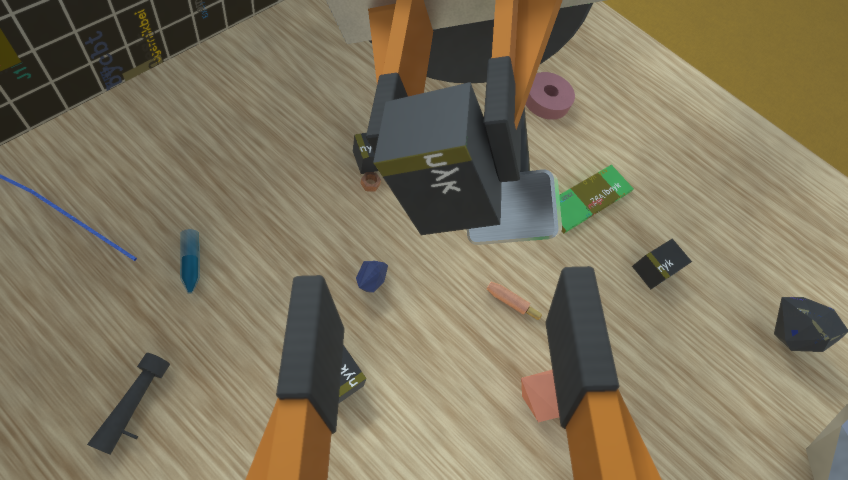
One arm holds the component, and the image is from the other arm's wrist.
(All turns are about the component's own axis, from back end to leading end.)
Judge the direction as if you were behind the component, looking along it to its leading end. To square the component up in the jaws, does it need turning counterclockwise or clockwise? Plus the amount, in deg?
Counterclockwise, 5°
